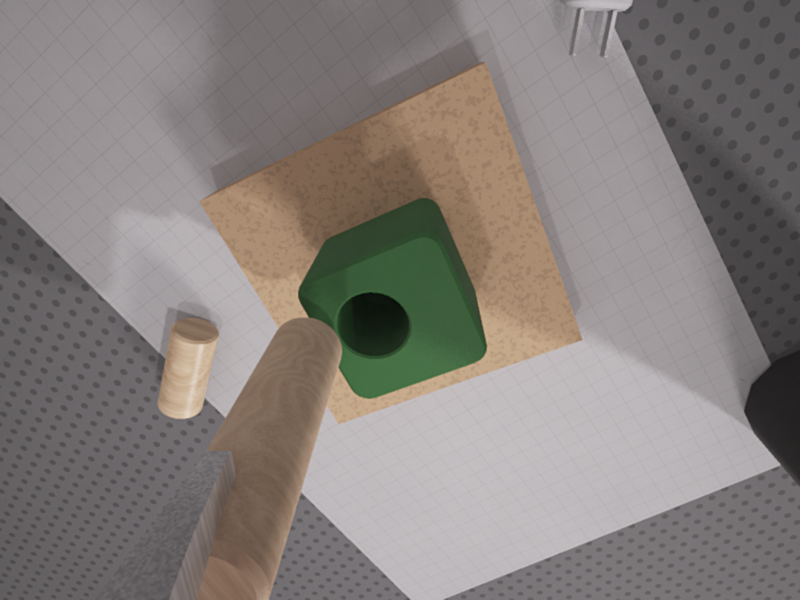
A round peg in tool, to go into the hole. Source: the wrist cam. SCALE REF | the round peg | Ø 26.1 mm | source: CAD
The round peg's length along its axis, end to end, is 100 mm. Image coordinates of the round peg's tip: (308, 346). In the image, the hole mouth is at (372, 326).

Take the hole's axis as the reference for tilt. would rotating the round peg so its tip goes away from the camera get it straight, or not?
no
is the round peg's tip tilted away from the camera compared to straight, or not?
yes
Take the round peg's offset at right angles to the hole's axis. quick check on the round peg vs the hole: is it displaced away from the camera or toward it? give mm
away from the camera, 11.8 mm
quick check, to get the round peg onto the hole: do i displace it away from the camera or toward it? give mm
toward the camera, 11.8 mm
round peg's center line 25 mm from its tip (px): (292, 382)
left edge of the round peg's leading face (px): (279, 337)
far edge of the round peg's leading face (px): (301, 369)
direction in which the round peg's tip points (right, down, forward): [0.04, -0.40, 0.92]
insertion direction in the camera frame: [0.04, -0.43, 0.90]
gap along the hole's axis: 7.8 mm
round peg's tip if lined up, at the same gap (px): (370, 336)
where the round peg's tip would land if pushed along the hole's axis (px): (312, 336)
